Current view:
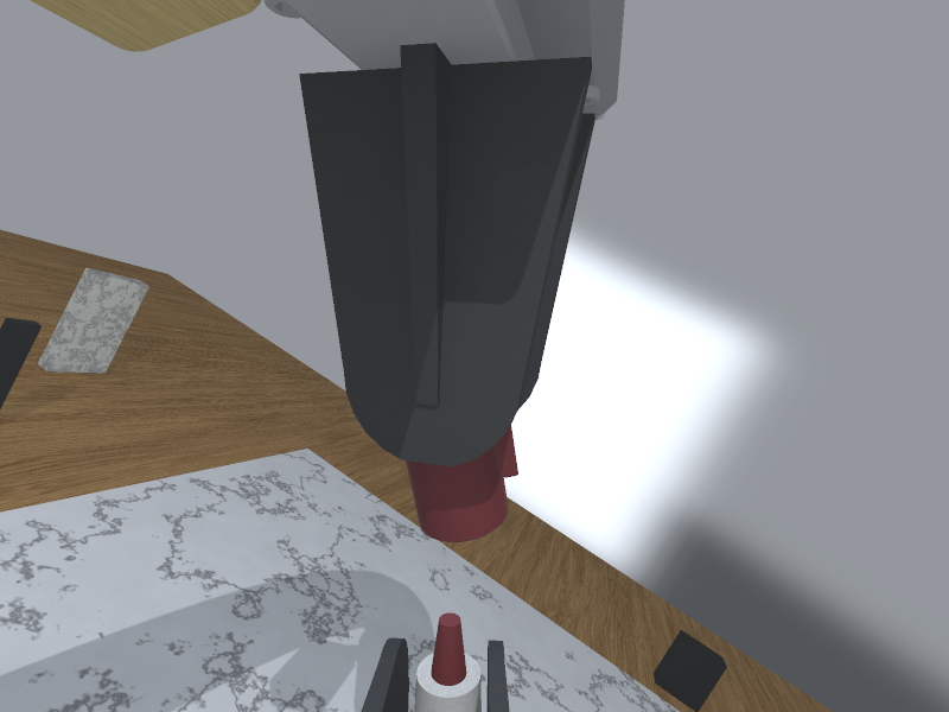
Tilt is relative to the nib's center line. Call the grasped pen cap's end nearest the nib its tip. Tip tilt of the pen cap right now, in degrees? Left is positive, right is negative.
-10°

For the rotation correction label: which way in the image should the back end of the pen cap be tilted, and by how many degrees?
Right, 10°

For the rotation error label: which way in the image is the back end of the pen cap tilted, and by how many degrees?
Left, 10°

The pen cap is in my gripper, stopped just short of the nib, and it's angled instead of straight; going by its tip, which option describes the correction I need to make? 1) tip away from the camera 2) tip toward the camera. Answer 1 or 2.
2

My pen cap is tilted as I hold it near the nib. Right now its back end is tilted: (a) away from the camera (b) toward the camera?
b

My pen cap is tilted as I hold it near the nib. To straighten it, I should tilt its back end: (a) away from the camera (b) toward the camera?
a

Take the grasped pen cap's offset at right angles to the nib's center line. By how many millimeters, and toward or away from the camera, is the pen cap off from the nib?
4.7 mm away from the camera.

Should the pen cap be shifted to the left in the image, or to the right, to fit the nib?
It should be shifted to the left.

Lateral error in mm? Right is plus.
1.9 mm

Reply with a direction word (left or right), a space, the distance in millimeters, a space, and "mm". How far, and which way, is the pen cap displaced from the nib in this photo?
right 1.9 mm
